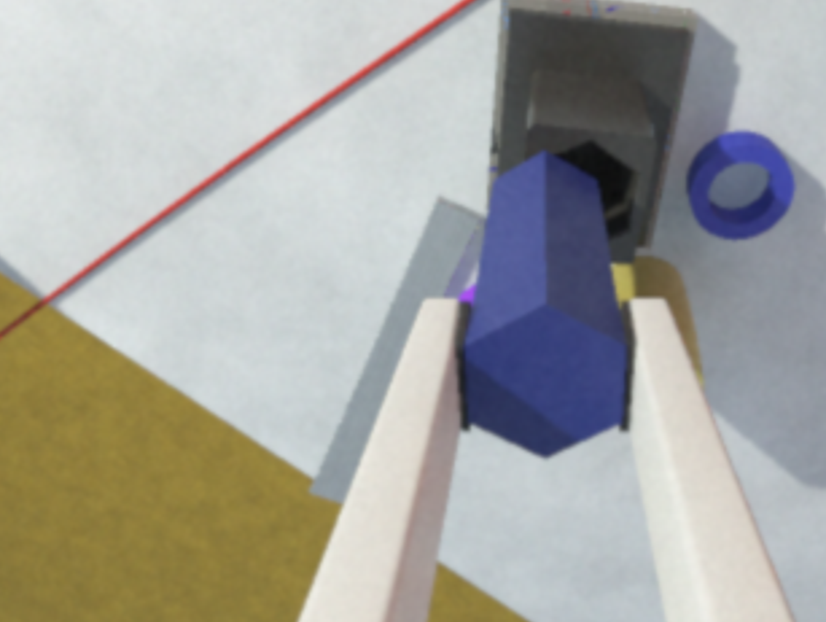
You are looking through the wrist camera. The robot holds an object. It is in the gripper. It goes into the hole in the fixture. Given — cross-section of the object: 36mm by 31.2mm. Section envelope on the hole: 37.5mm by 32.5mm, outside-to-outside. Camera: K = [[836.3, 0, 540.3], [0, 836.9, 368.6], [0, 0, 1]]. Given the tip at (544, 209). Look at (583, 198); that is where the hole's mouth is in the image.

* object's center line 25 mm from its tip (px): (544, 238)
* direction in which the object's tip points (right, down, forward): [0.00, -0.50, 0.87]
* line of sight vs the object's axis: 19°
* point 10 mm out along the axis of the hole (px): (584, 212)
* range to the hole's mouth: 27.0 cm
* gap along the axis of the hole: 8.4 mm
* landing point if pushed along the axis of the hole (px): (545, 197)
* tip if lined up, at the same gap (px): (584, 210)
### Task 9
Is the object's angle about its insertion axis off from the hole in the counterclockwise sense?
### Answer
Yes.
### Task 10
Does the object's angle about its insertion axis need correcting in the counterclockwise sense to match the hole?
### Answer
No.
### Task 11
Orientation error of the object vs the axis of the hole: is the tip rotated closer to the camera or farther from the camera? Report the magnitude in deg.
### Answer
7° farther
